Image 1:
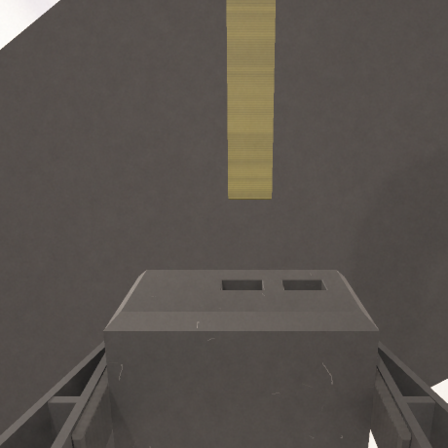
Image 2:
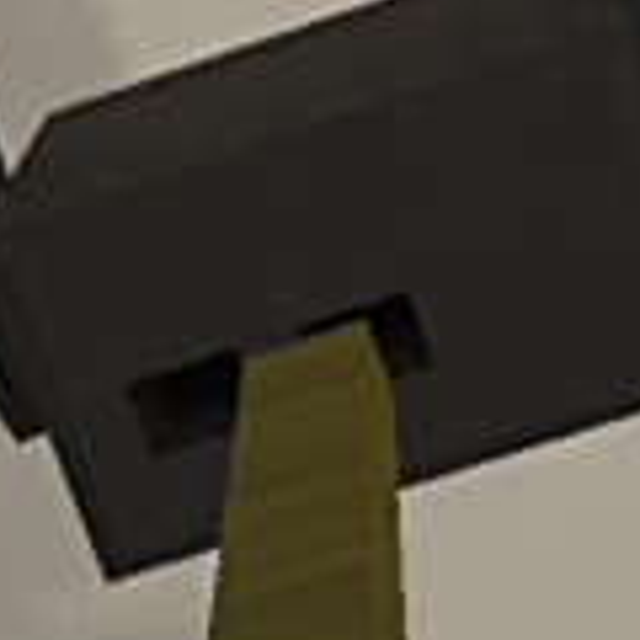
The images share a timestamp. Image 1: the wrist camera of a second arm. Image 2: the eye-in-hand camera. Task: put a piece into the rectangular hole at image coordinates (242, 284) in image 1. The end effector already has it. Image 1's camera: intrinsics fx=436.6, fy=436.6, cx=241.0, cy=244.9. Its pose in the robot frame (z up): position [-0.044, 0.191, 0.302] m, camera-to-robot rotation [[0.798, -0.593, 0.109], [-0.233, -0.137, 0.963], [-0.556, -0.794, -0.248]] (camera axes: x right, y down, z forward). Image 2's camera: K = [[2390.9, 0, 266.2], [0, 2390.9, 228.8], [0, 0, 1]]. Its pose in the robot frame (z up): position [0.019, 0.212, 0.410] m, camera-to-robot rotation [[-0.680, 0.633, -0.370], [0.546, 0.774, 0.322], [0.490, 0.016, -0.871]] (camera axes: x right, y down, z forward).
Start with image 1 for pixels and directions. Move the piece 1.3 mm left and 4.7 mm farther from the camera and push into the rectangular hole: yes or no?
Yes. It's already straight, so go ahead.
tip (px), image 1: (249, 197)
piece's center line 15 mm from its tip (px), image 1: (250, 108)
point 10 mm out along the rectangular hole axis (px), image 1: (242, 235)
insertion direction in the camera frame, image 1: [0.00, 0.96, 0.28]
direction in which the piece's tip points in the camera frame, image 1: [0.00, 0.96, 0.28]
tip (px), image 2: (319, 375)
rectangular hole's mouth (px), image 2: (363, 348)
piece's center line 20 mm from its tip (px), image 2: (314, 496)
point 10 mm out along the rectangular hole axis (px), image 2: (364, 396)
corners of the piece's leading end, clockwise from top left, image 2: (245, 358), (364, 317), (392, 392), (274, 432)
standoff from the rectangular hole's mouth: 18.2 mm
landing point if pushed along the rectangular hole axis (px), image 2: (322, 291)
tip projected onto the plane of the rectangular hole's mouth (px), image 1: (249, 293)
